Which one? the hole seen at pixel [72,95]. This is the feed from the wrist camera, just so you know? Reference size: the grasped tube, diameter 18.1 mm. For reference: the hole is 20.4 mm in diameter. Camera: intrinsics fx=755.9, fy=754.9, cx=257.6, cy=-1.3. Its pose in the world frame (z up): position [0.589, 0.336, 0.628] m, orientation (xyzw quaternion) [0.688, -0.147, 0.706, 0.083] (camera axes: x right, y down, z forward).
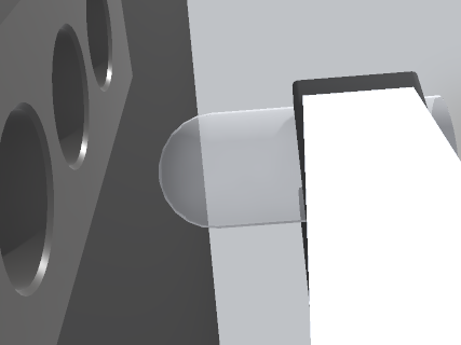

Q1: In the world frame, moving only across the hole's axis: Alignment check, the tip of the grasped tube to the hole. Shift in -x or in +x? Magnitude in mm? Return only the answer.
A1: -x, 2.8 mm

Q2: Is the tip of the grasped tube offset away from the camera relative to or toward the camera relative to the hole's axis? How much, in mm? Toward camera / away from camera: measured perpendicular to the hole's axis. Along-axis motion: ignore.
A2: away, 10.1 mm

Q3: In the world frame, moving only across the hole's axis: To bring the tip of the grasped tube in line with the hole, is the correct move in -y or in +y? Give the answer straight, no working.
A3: +y

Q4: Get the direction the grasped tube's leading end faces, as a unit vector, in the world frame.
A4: [0.03, 0.01, -1.00]

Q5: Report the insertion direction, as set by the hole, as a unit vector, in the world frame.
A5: [0.00, 0.00, -1.00]

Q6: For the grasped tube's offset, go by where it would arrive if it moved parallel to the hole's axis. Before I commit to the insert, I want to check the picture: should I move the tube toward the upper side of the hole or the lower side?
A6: Move it toward the upper side in the picture.

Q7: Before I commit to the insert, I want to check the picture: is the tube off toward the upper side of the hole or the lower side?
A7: It's off toward the lower side in the picture.

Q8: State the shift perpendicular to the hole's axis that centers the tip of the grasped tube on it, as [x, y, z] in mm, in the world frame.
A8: [-2.8, 16.3, 0.0]

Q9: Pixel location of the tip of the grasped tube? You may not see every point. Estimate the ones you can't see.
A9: (160, 173)

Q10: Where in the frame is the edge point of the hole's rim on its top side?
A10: (68, 28)

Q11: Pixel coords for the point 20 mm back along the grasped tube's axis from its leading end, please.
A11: (285, 164)

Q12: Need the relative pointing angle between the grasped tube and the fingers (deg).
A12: 89.8°

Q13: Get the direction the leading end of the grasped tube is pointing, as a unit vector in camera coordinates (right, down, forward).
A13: [-1.00, 0.08, 0.01]

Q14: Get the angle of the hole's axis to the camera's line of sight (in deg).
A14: 76.3°

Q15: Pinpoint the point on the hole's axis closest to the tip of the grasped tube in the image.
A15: (144, 88)

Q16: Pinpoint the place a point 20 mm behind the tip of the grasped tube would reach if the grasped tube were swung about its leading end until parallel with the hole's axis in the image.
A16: (284, 161)

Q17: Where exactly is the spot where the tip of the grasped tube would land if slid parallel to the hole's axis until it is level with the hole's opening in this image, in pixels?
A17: (92, 180)
